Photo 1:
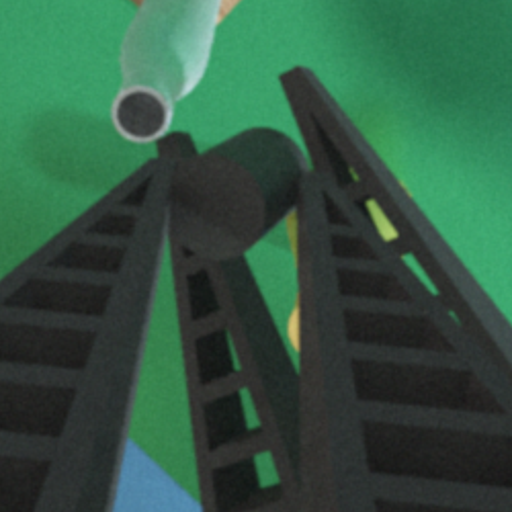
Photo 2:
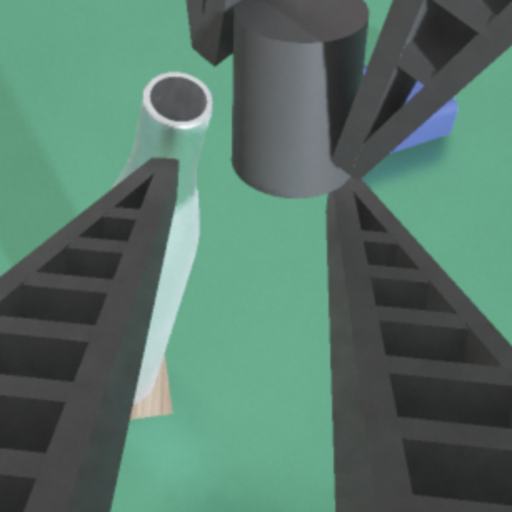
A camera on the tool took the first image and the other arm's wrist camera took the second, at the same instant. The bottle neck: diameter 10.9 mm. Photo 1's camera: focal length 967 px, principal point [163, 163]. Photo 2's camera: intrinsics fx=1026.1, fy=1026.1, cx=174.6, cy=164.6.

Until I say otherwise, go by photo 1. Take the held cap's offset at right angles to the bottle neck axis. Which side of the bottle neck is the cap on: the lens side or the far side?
the far side
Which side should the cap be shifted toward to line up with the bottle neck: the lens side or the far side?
the lens side
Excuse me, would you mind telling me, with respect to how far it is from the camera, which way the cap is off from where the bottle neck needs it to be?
Too far from the camera
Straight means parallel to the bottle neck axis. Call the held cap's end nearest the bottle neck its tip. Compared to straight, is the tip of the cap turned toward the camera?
No
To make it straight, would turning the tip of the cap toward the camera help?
Yes
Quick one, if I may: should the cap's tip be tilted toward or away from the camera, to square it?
Toward
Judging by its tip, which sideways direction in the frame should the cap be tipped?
Left
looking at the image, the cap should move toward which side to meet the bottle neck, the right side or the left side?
the left side
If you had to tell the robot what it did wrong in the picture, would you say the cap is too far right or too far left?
I'd say it's too far right.
